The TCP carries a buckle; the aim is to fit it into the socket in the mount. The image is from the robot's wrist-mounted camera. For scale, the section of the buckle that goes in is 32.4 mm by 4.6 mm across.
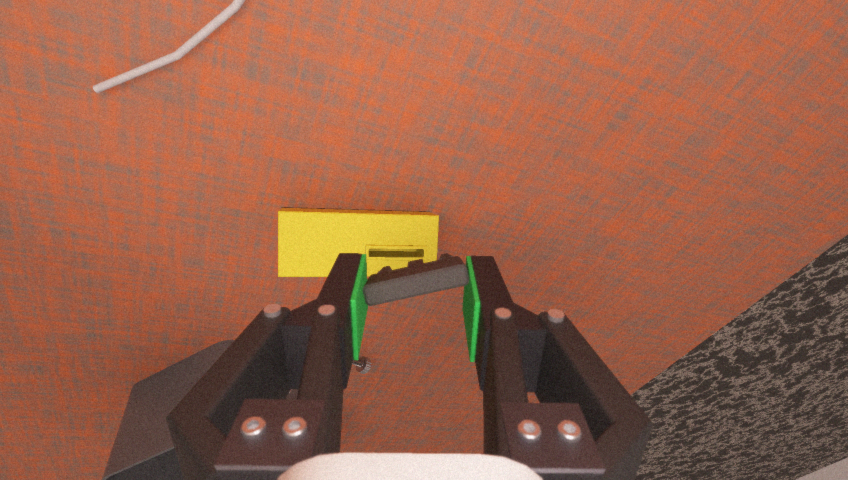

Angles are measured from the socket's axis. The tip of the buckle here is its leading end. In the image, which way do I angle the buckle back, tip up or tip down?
Tip up

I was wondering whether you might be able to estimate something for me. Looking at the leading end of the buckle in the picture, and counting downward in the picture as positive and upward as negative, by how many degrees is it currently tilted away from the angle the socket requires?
+2°

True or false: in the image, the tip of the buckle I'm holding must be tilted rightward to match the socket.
False

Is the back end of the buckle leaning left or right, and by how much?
Left, 11°

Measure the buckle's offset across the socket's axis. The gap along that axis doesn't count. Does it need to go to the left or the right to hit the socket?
right

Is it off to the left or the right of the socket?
left

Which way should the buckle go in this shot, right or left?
It should go right.

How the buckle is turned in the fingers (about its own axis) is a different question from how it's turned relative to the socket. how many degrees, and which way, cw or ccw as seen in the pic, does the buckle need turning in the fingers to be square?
14° cw

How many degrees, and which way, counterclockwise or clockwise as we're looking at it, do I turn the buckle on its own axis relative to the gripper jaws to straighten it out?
14 degrees clockwise

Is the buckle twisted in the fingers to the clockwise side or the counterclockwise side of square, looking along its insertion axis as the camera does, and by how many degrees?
the counterclockwise side, 14 degrees

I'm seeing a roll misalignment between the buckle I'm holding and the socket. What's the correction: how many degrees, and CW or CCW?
15° CW

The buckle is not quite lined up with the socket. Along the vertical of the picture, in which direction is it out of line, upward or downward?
Upward
